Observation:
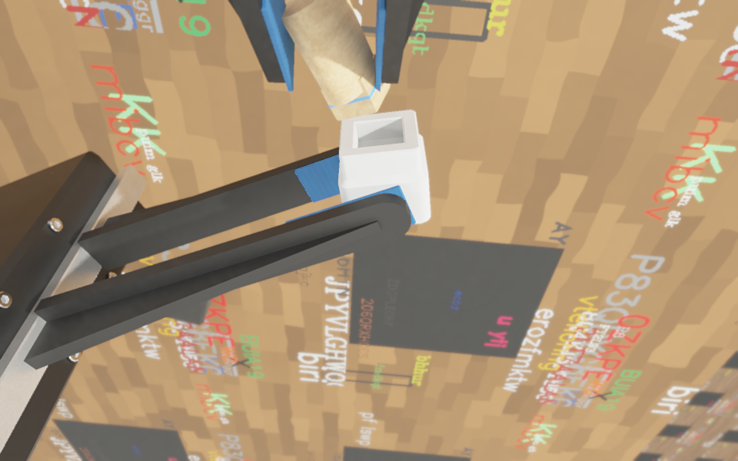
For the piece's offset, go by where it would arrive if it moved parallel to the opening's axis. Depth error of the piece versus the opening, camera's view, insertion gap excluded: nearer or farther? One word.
nearer
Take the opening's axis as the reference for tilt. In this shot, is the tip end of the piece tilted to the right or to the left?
It's tilted to the right.
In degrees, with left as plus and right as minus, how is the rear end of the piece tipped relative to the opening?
+17°
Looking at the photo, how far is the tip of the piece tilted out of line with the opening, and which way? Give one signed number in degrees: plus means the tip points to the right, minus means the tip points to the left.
17°
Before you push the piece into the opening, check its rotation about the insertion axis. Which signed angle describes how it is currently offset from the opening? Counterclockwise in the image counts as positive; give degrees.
-20°
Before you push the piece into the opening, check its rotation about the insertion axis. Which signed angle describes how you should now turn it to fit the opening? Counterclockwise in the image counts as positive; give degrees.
+20°
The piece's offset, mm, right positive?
-2.6 mm
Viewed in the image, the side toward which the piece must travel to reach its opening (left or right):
Right
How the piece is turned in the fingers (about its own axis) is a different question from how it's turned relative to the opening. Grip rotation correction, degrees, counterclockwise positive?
+20°
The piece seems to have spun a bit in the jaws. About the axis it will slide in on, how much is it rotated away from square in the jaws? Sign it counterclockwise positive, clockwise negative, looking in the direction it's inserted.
-20°
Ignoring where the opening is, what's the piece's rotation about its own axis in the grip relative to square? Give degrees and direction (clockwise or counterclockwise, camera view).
20° clockwise
